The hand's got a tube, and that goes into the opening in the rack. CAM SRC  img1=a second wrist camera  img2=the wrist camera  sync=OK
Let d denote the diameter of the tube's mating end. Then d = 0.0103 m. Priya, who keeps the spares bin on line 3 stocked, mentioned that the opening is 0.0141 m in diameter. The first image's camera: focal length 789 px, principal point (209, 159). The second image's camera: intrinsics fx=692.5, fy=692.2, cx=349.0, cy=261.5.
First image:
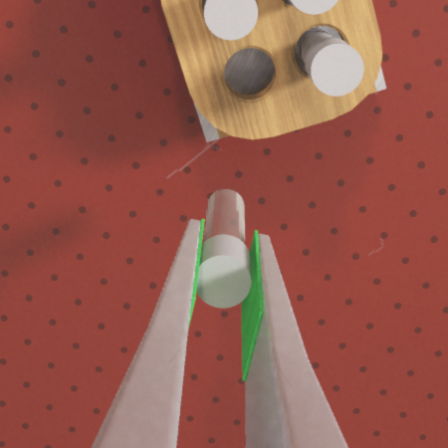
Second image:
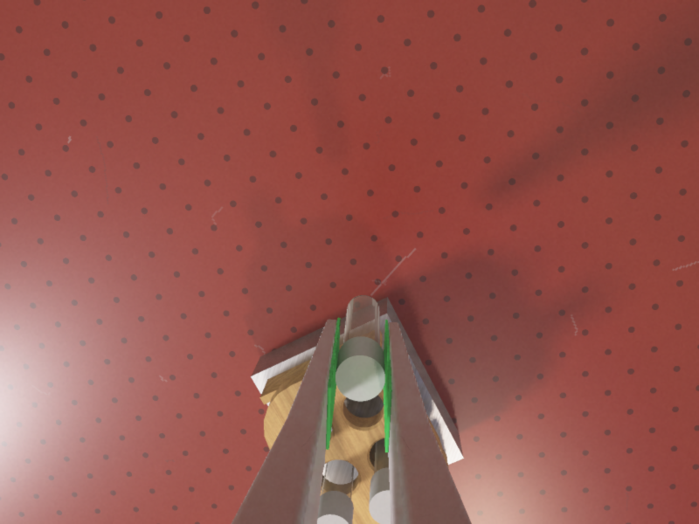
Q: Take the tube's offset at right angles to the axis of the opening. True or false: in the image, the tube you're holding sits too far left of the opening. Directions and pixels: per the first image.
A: True

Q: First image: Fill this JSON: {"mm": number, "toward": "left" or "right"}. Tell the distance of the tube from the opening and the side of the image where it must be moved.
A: {"mm": 6.4, "toward": "right"}

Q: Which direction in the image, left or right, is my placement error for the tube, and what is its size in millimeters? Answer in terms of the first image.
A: Left, 6.4 mm

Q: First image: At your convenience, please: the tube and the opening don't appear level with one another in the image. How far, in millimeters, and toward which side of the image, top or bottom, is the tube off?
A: Toward the bottom, 36.2 mm

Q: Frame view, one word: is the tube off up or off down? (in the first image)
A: down

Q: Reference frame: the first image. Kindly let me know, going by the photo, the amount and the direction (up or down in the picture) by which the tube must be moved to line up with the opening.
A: Up, 36.2 mm

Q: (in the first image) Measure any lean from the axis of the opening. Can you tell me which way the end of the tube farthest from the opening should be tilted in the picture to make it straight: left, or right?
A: Right

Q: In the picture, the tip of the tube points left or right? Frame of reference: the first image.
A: right

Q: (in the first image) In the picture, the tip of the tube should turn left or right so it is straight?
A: left
